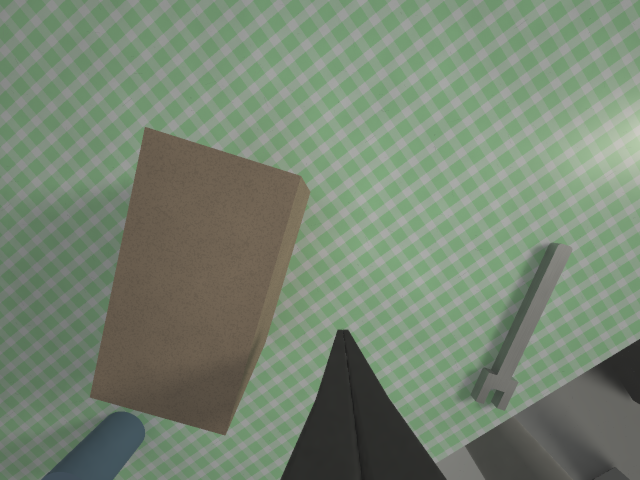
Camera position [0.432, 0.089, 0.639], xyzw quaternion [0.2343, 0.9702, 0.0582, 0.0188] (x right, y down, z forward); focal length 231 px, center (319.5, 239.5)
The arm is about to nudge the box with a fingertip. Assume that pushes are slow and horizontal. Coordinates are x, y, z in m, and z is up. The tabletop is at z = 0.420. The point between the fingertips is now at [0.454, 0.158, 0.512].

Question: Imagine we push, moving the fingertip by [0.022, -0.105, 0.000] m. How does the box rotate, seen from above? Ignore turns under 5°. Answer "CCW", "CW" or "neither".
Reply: CCW

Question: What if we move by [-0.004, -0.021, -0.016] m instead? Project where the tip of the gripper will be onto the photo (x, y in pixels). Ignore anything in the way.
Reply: [331, 291]

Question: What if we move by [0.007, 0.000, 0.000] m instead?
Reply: [331, 340]
